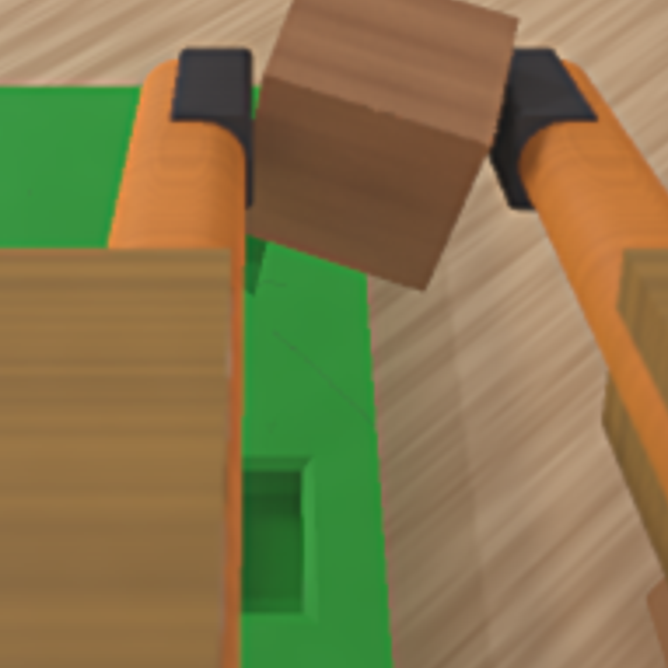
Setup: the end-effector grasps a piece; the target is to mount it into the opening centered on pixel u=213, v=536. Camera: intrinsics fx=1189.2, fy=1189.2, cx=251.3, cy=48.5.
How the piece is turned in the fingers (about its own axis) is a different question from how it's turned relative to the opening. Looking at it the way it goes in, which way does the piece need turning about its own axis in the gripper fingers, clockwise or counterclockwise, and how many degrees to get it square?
17° counterclockwise
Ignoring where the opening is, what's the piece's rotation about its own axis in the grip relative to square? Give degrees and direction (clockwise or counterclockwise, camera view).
17° clockwise
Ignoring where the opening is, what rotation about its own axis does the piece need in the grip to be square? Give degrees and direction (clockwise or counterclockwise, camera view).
17° counterclockwise
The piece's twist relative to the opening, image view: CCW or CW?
CW
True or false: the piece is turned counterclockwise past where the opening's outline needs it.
False
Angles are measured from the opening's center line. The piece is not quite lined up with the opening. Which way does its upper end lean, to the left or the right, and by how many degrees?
To the right, 6°
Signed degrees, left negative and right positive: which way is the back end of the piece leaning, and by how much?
+6°
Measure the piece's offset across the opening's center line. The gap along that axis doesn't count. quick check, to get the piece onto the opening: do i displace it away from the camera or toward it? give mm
toward the camera, 32.1 mm
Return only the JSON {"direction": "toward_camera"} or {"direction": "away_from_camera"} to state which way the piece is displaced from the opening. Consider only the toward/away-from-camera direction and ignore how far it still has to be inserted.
{"direction": "away_from_camera"}
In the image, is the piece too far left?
No
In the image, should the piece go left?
Yes
